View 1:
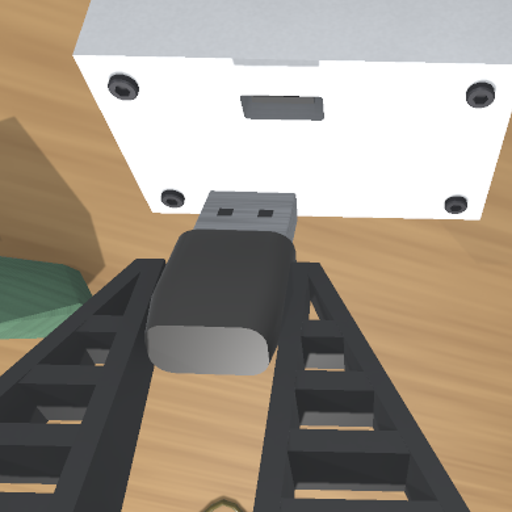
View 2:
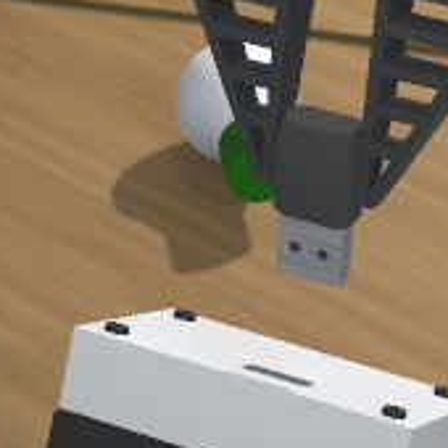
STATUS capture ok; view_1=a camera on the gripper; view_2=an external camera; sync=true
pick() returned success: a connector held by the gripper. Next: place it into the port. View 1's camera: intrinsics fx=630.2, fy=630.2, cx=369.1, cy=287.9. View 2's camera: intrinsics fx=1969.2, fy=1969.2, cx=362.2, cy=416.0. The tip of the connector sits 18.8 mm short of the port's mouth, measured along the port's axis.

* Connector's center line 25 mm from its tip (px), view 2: (321, 142)
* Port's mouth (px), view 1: (282, 108)
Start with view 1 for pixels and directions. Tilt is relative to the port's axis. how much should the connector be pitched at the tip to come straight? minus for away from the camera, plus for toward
+22°
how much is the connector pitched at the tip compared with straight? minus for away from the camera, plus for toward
-22°
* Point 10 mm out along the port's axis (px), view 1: (277, 158)
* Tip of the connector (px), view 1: (254, 204)
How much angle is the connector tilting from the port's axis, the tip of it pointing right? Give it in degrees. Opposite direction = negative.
+5
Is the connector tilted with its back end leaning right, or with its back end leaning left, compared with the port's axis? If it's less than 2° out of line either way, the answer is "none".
Left
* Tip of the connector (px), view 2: (312, 274)
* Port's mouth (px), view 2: (278, 375)
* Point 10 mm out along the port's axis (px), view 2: (290, 319)
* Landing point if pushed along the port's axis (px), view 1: (267, 105)
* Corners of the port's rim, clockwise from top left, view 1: (239, 94), (322, 96), (324, 120), (244, 119)
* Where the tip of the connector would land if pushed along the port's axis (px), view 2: (289, 379)
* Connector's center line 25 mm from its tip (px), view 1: (216, 324)
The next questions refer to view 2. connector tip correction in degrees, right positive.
-7
